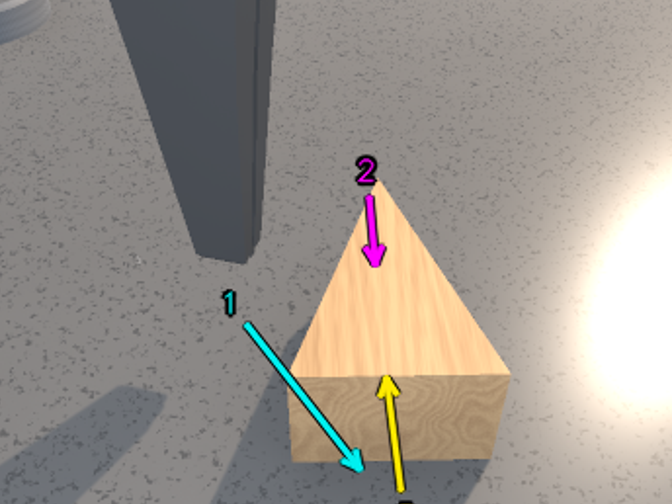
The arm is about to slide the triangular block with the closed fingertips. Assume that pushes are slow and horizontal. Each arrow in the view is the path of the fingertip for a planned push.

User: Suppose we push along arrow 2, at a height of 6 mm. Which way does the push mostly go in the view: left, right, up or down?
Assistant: down

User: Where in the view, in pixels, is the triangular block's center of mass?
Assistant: (387, 341)

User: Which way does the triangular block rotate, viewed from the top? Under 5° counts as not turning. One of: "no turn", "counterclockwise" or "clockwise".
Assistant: no turn
